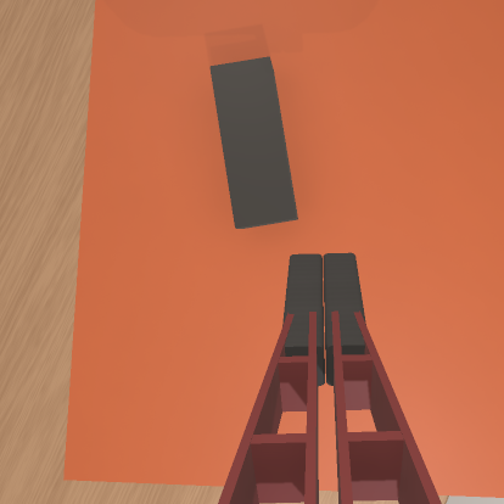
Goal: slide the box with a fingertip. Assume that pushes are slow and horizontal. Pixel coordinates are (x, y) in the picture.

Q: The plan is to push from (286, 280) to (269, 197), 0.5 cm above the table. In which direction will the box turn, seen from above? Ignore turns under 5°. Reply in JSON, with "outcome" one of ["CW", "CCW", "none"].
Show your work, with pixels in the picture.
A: In the picture, it goes mostly up.
The center of mass is at (255, 145).
The push's line passes through the center of mass.
Pushing up, through the center of mass, slides it with almost no turn.
Answer: {"outcome": "none"}
